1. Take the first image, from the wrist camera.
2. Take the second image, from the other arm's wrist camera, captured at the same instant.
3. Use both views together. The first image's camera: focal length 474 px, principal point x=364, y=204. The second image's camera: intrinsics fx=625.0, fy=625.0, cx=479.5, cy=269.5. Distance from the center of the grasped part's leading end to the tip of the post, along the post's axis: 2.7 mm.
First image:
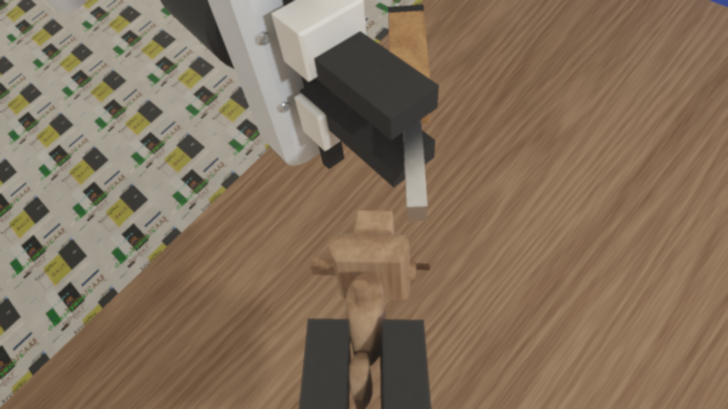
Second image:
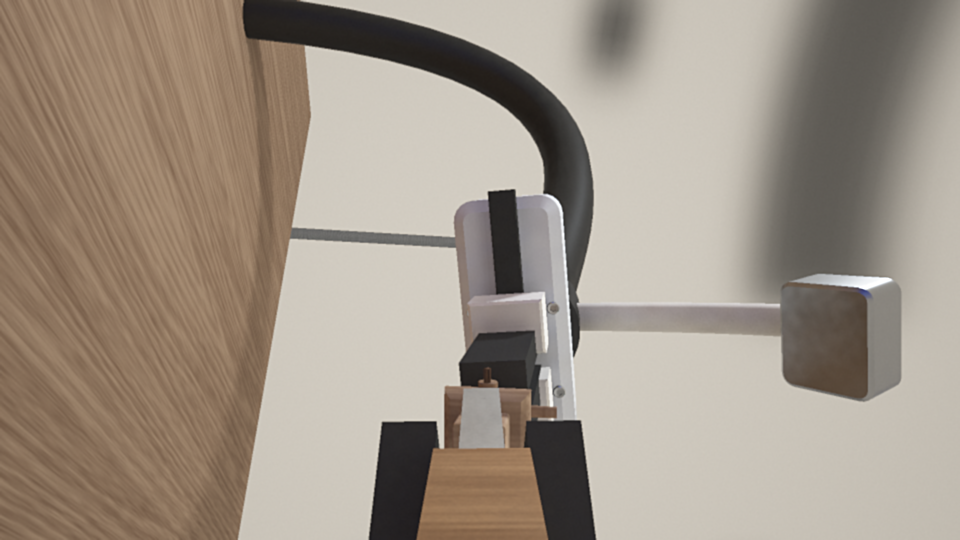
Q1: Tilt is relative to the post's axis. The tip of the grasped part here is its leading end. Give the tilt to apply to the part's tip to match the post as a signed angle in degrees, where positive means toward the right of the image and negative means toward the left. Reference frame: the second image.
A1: +8°
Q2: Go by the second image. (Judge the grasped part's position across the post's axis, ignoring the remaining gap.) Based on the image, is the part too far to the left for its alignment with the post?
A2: Yes
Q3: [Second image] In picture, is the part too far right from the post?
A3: No
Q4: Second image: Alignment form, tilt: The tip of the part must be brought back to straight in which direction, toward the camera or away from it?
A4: The tip must be brought back 4° away from the camera.
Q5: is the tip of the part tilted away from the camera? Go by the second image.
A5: no
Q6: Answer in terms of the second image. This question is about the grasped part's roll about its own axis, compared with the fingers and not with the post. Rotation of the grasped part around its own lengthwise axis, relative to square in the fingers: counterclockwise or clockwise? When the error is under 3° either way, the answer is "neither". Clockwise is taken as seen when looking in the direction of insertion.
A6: Counterclockwise
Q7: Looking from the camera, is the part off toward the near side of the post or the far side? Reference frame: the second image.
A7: Far side
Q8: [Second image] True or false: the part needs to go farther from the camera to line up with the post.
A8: False
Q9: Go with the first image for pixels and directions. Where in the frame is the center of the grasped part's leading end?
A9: x=376, y=224
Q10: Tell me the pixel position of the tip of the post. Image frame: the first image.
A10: x=417, y=213
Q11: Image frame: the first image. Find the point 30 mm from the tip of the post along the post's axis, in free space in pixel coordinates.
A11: x=422, y=308
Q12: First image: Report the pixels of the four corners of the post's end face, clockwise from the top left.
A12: x=407, y=206, x=427, y=206, x=426, y=220, x=407, y=221
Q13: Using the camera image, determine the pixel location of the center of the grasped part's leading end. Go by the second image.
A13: x=478, y=446
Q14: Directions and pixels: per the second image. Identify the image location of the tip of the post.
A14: x=481, y=400
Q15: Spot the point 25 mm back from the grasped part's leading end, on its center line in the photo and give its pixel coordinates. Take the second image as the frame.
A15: x=491, y=417
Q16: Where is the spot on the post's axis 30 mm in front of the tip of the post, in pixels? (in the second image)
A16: x=481, y=366
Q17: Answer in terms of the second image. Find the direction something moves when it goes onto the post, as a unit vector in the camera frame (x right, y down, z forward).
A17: [0.00, 0.12, -0.99]
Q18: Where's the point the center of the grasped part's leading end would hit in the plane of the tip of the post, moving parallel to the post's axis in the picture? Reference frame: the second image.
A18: x=478, y=451
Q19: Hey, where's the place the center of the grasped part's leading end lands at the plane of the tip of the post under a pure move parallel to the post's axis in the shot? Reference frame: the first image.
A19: x=376, y=216
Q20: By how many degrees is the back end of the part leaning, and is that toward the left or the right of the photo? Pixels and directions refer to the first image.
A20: 4°, toward the left.
